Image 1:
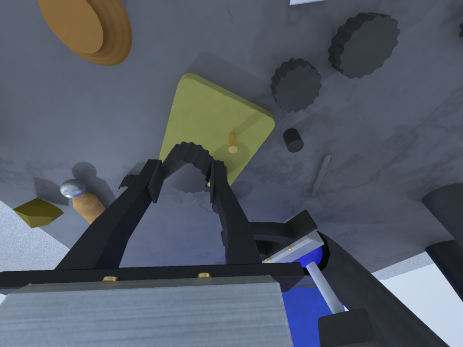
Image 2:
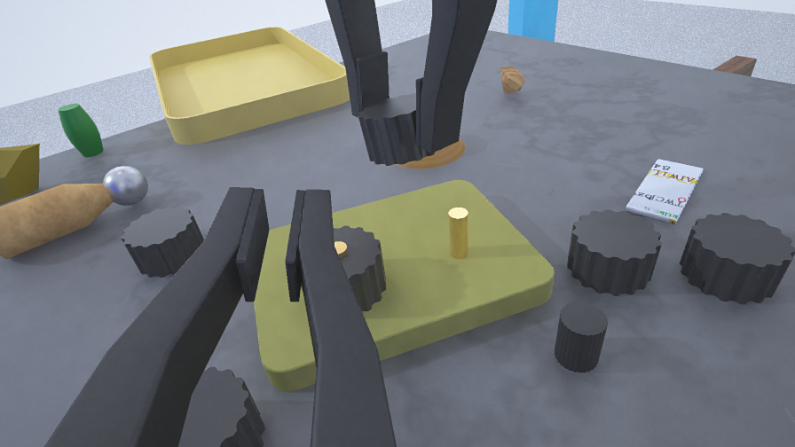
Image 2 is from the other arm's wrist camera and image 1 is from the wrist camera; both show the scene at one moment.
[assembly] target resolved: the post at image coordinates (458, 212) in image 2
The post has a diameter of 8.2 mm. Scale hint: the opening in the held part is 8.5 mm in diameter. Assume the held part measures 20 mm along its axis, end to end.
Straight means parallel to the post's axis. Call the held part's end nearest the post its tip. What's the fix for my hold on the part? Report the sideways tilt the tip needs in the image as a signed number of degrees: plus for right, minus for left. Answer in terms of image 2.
-7.4°
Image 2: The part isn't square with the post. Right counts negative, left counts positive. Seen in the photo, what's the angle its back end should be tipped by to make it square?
-7.4°
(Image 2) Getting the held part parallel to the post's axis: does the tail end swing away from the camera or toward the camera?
toward
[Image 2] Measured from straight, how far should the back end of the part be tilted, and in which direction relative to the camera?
7.9°, toward the camera
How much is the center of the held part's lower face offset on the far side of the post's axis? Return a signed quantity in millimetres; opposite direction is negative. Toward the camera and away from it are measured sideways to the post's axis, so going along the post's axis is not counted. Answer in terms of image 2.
25.8
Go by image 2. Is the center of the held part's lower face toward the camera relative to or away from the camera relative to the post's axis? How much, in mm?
away, 25.8 mm
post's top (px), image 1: [233, 149]
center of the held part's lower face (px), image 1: [192, 159]
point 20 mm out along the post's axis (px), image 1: [233, 165]
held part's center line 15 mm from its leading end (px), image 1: [186, 172]
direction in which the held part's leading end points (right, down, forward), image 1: [0.17, -0.70, 0.69]
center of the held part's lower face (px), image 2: [407, 149]
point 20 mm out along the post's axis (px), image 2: [457, 172]
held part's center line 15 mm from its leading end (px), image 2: [400, 117]
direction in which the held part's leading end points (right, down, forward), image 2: [0.22, 0.86, 0.46]
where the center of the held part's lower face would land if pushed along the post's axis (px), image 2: [410, 184]
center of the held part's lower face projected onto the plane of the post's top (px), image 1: [195, 145]
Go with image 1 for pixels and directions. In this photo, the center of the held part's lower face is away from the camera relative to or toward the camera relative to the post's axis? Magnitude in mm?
toward, 0.5 mm
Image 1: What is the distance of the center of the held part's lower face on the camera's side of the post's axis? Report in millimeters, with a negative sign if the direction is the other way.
0.5
